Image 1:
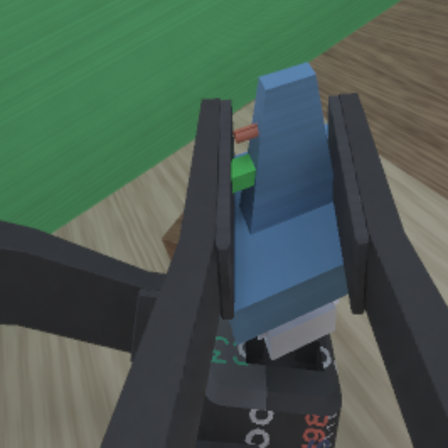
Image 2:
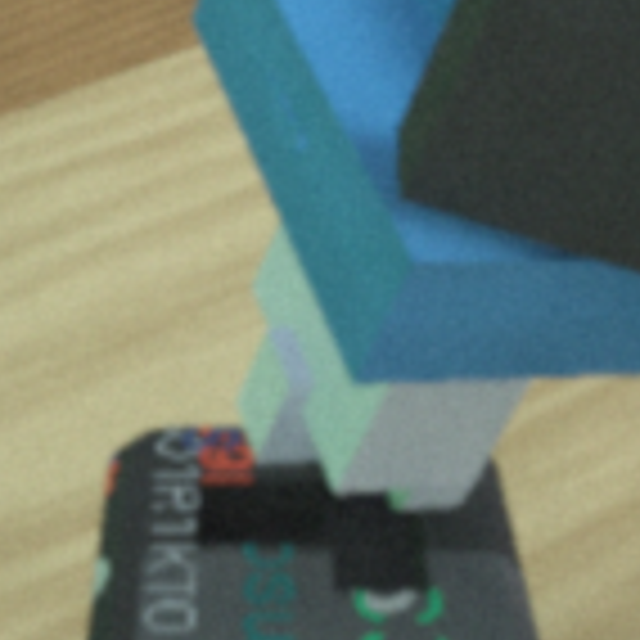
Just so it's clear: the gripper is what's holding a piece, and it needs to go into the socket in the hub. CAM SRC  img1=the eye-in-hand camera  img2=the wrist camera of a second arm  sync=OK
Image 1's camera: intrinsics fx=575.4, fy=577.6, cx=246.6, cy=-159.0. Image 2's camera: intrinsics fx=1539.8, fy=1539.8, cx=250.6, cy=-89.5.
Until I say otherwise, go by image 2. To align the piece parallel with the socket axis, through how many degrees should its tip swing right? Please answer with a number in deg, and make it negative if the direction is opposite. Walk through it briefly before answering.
Tip at (332, 431)
20 mm back along its center line: (423, 245)
If it were straight, that would be at (338, 204)
The difference has a component of 85.0 px right
At about 13.7 px/mm, that's 85.0 / 13.7 = 6.2 mm
Its tail end leans asin(6.2 / 20) = 18° that way, so its tip points left
Answer: 18
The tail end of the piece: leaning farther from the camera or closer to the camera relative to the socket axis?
closer
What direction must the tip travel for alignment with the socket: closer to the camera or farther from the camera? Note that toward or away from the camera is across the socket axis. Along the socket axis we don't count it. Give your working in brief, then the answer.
Image 2: tip at (332, 431), socket at (307, 511)
Image 1: tip at (289, 310), socket at (281, 330)
Let g be the gap along the axis, d the offset away from image 2's camera, and s the offset to the right in image 2
s ≈ 1.9 mm
In image 2 it looks 5.9 mm out along the axis: 0.77 g + 0.64 d - 0.01 s = 5.9
In image 1 it looks 1.1 mm across the axis (right is positive): 0.99 d + 0.17 s = 1.1
Solving: g = 7.0 mm, d = 0.8 mm
Answer: closer
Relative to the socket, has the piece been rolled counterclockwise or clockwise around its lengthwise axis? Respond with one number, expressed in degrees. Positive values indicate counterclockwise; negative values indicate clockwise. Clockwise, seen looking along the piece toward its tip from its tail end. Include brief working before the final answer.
Across its tip, its midline runs from (247, 435) to (414, 427)
Matched to the socket, that would run from (242, 409) to (421, 453)
So it's rolled about 20° counterclockwise
Answer: 20
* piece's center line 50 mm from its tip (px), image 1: (288, 153)
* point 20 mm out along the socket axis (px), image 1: (294, 251)
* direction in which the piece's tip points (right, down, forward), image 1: [0.03, 0.93, 0.37]
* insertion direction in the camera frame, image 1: [-0.15, 0.99, 0.06]
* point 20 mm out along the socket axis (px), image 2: (311, 291)
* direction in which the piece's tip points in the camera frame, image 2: [-0.30, 0.83, 0.47]
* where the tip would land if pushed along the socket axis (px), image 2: (331, 505)
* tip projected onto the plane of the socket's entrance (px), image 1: (285, 338)
